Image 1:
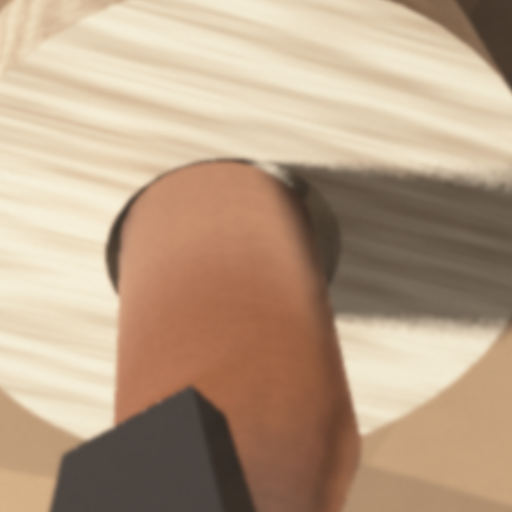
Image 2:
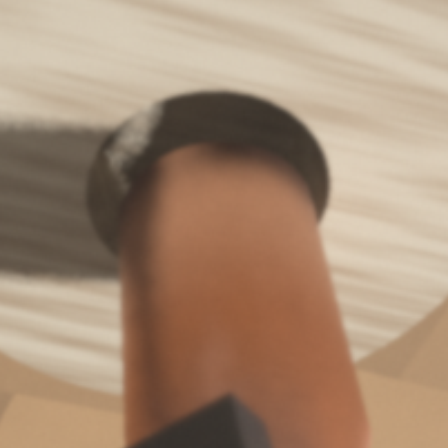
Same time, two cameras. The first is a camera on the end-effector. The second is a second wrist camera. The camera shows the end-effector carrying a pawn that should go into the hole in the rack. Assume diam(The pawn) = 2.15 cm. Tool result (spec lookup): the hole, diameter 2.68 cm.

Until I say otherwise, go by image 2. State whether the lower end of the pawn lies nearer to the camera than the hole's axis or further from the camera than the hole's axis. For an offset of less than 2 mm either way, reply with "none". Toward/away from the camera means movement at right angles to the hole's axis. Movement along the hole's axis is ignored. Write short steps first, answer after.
Image 2: leading end at (214, 218), hole at (207, 196)
Image 1: leading end at (216, 241), hole at (222, 256)
Let g be the gap along the axis, d the offset away from image 2's camera, and s the offset to the right in image 2
s ≈ 0.5 mm
In image 2 it looks 2.5 mm out along the axis: 0.6 g + 0.8 d = 2.5
In image 1 it looks -1.8 mm out along the axis: 0.63 g - 0.78 d - 0.03 s = -1.8
Solving: g = 0.5 mm, d = 2.7 mm
Final answer: Further

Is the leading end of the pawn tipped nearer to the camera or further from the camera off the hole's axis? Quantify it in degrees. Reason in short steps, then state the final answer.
If it were straight, the pawn would be seen about 38° from end-on
It's seen about 40° from end-on
Its back end leans 40 - 38 = 2° further from the camera, so its leading end points nearer to the camera
Final answer: Nearer, 2°

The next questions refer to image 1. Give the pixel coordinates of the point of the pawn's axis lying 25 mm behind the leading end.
(230, 400)

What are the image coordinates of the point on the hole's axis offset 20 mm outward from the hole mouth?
(237, 383)

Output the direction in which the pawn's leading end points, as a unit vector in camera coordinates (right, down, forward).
[0.05, -0.60, 0.80]

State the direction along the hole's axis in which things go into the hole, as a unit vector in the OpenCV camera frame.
[0.02, -0.62, 0.78]

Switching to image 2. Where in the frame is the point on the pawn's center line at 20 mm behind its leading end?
(233, 351)

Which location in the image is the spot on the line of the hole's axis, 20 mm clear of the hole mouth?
(221, 323)

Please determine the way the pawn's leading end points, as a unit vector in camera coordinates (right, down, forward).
[-0.03, -0.68, 0.74]

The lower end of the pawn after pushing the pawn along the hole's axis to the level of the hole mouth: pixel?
(214, 215)

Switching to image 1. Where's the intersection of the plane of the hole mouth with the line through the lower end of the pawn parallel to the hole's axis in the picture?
(216, 238)
